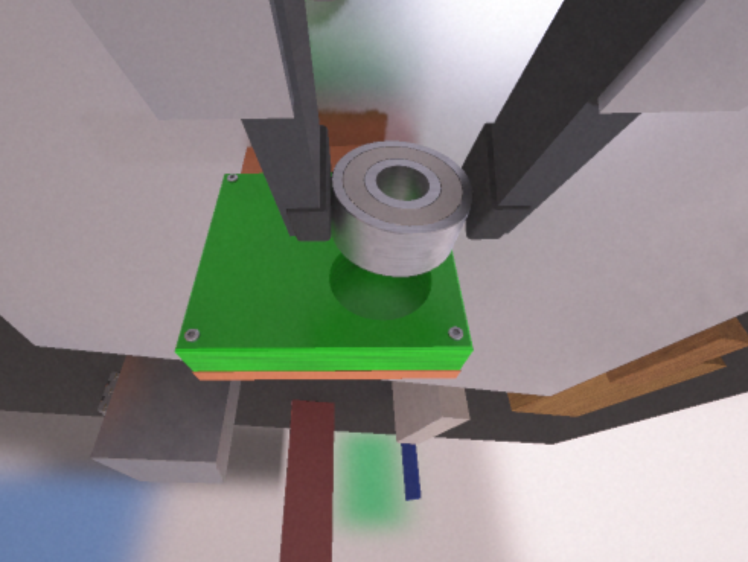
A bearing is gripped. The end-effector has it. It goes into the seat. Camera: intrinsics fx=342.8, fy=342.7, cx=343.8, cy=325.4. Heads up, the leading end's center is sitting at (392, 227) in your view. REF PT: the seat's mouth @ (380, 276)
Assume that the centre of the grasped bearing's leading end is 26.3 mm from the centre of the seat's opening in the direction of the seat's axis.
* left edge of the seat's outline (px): (329, 270)
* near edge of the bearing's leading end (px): (386, 275)
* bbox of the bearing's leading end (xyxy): [330, 186, 454, 276]
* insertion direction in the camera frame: [0.02, 0.51, 0.86]
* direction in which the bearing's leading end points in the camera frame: [-0.05, 0.51, 0.86]
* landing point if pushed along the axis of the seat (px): (384, 280)
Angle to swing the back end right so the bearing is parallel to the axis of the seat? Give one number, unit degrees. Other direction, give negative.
-4
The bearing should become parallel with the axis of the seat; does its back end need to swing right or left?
left
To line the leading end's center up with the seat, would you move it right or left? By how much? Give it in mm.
1.9 mm left
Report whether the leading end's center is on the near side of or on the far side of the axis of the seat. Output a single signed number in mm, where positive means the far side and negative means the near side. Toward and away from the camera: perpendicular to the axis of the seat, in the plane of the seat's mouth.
-1.7
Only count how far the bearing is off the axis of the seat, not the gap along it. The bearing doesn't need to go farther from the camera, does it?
Yes, it does.
